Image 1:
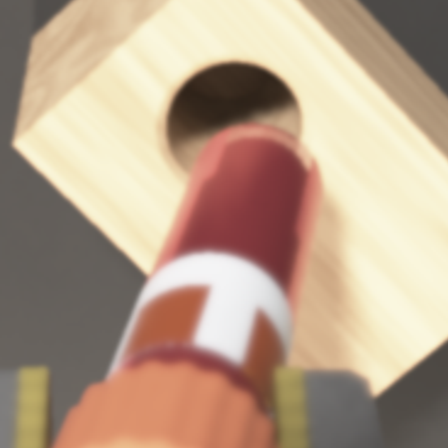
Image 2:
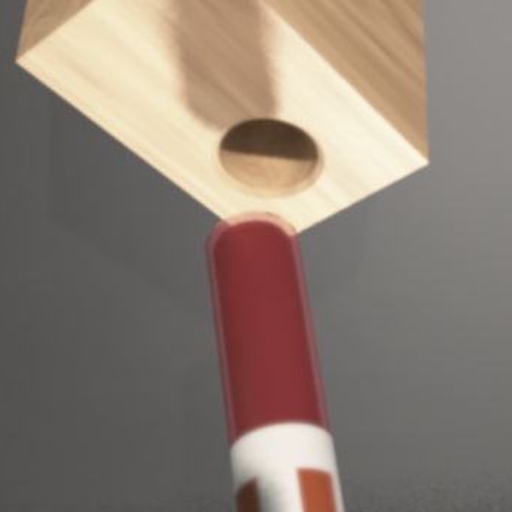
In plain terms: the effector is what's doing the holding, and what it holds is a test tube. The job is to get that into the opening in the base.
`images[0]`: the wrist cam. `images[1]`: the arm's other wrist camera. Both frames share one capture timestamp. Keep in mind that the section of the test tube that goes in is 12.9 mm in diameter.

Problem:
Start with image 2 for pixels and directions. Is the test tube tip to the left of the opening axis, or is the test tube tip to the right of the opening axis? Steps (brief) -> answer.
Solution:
Tip at [251, 238], opening at [268, 160]
Gap along the axis ≈ 14.4 mm
Pushed straight in, it lands at [255, 159]
Its miss has a component of 12.3 px to the left
Scale that way ≈ 6.98 px/mm
Offset = 12.3 / 6.98 = 1.8 mm
So: Left
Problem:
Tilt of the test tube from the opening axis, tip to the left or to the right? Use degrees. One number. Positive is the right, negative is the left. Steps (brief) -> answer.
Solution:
Tip at [251, 238]
30 mm back along its center line: [278, 428]
If it were straight, that would be at [240, 426]
The difference has a component of 37.9 px to the right
At about 7.93 px/mm, that's 37.9 / 7.93 = 4.8 mm
Its rear end leans asin(4.8 / 30) = 9° that way, so its tip points to the left
So: -9
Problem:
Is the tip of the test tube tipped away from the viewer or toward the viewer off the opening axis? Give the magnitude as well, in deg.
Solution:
Toward, 1 degree
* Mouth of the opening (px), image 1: [234, 129]
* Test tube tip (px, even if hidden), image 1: [258, 183]
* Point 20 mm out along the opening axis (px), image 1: [242, 205]
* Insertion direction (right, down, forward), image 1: [-0.02, -0.41, 0.91]
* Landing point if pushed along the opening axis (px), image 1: [251, 130]
